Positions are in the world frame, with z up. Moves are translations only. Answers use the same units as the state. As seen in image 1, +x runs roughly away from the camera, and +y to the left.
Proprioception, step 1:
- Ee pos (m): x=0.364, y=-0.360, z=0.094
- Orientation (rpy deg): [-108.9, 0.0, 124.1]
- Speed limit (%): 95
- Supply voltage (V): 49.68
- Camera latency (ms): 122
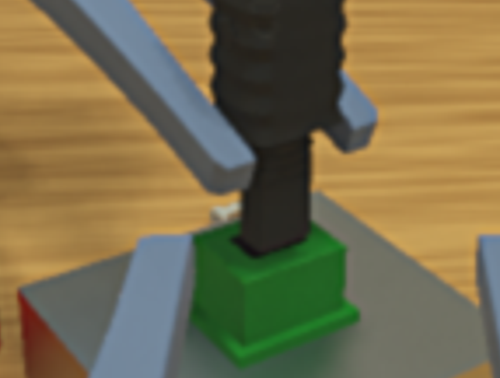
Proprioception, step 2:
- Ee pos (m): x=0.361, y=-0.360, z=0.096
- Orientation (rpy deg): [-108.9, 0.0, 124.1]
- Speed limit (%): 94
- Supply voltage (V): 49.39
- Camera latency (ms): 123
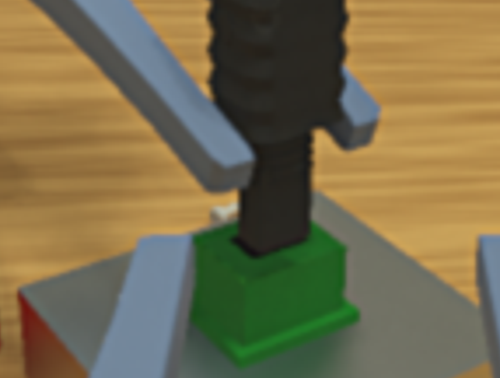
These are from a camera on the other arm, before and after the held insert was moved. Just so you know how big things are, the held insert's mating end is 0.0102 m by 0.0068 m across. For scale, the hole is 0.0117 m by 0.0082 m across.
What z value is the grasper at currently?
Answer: 0.096 m
